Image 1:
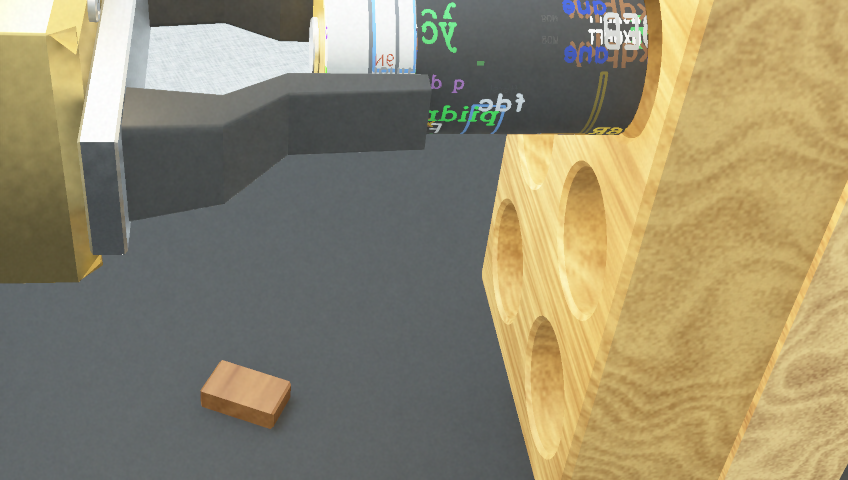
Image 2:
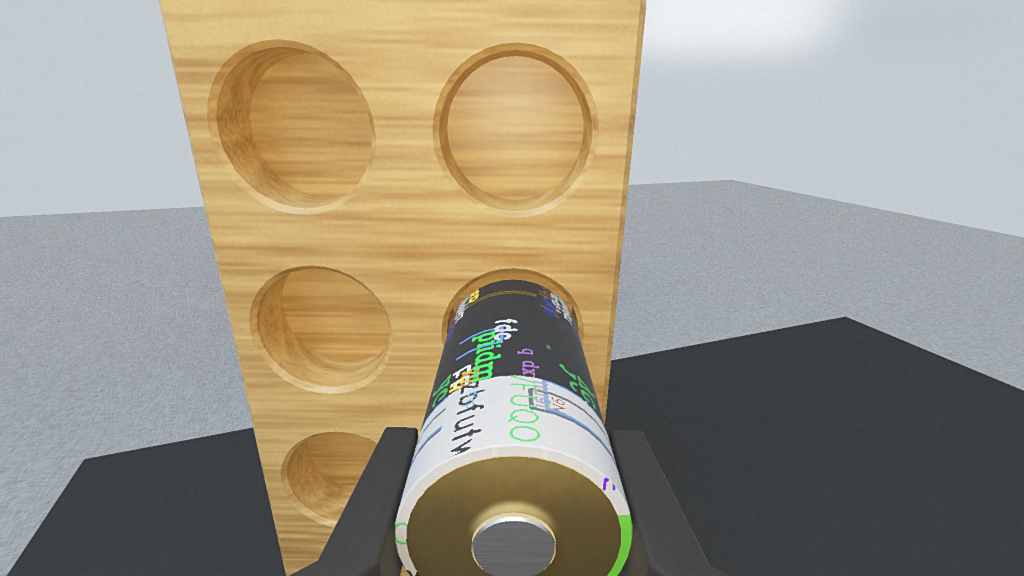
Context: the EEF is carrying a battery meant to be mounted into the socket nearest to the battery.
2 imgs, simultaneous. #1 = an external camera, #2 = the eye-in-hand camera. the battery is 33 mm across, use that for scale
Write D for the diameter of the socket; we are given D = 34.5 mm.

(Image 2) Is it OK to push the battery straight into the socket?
Yes. It's lined up and straight, so push it straight in.
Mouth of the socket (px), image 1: [627, 53]
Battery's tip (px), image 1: [619, 53]
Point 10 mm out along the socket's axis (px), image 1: [580, 51]
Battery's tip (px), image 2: [512, 339]
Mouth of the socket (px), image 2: [512, 335]
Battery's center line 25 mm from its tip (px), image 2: [513, 394]
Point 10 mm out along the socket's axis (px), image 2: [512, 354]
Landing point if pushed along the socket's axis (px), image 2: [512, 336]
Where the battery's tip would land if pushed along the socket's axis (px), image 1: [627, 53]
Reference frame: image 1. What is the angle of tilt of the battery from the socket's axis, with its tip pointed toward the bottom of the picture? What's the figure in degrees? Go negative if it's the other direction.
0
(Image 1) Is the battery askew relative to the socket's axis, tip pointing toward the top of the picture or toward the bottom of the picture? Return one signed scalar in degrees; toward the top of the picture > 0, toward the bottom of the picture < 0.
0
